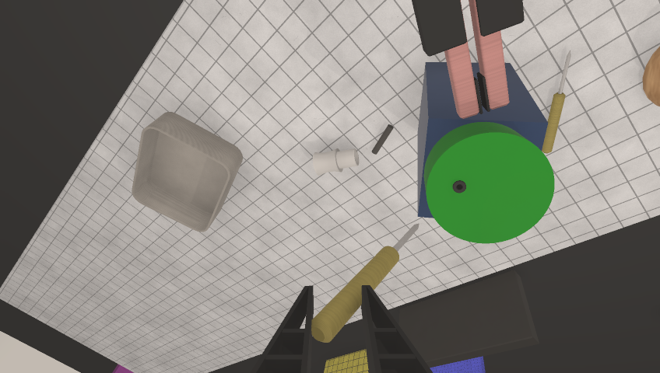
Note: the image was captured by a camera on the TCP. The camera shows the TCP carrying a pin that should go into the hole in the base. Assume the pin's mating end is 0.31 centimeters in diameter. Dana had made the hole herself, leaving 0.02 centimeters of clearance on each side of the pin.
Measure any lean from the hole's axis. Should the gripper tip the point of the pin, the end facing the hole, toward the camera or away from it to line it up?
Toward the camera
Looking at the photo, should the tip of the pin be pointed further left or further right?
It should be pointed further left.
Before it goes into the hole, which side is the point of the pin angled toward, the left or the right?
It's angled toward the right.
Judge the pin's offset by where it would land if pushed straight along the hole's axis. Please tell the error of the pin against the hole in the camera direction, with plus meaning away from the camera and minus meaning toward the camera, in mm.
+5.2 mm
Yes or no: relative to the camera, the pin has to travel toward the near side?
Yes
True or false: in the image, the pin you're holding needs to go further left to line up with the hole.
False
